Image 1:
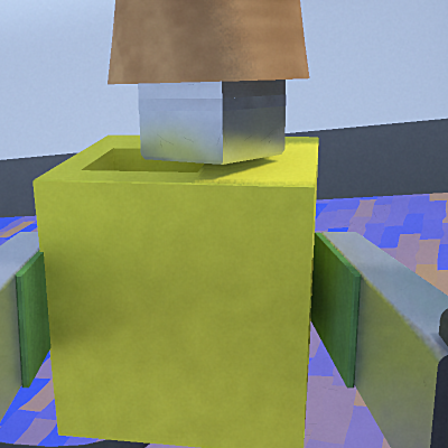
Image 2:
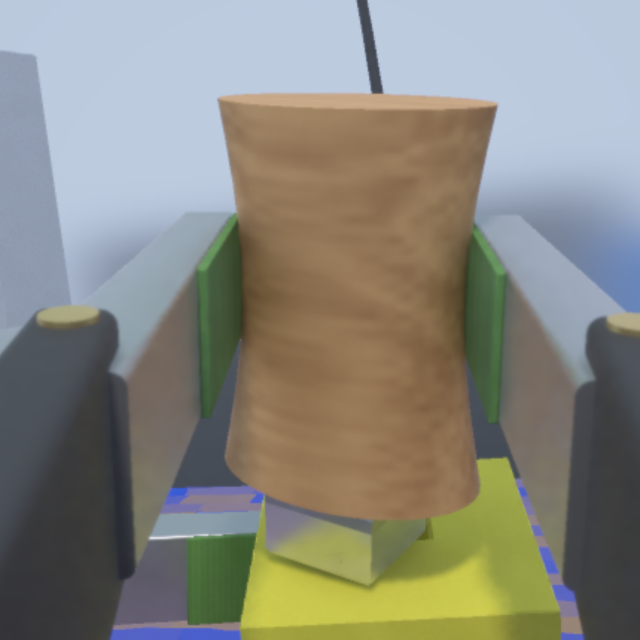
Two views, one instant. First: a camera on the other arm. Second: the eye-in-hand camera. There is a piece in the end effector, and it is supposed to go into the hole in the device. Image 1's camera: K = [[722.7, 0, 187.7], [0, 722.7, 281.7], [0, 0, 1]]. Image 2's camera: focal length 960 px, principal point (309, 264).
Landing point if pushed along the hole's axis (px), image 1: (213, 163)
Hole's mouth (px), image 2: (366, 510)
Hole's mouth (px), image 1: (151, 159)
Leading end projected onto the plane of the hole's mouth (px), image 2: (347, 550)
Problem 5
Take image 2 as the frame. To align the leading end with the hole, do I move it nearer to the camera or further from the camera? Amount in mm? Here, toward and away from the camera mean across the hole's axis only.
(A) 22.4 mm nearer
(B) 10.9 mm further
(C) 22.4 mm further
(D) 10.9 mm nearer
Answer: B
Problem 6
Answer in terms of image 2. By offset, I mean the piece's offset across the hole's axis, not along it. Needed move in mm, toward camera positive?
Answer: -10.9 mm
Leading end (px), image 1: (213, 156)
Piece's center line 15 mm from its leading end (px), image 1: (211, 60)
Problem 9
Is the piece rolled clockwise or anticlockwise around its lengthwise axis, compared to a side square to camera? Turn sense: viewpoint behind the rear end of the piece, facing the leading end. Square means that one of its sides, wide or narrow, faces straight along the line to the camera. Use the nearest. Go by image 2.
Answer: Clockwise
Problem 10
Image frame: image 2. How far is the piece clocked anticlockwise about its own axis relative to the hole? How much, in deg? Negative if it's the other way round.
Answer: -29.7
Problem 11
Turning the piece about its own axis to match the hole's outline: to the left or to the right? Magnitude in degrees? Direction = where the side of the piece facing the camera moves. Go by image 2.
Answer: 29.7° right
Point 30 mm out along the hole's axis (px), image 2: (351, 325)
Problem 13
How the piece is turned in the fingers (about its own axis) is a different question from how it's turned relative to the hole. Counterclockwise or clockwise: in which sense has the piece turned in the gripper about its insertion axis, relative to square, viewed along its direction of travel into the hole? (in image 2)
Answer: Clockwise
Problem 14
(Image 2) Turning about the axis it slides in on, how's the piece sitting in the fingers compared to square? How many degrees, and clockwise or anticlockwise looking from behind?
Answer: 29.7 degrees clockwise
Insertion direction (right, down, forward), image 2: [0.09, 0.96, 0.25]
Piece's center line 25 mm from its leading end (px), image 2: (349, 377)
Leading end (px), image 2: (347, 543)
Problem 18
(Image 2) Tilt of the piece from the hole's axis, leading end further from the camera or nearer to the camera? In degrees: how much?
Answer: 1.1° nearer
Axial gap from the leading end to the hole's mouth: 1.2 mm
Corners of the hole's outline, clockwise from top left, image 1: (80, 170), (113, 148), (215, 149), (197, 172)
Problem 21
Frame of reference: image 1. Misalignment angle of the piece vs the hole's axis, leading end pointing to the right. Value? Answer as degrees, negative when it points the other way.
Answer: 0.2
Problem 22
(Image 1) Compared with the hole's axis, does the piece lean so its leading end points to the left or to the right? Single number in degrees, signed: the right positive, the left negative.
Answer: 0.2
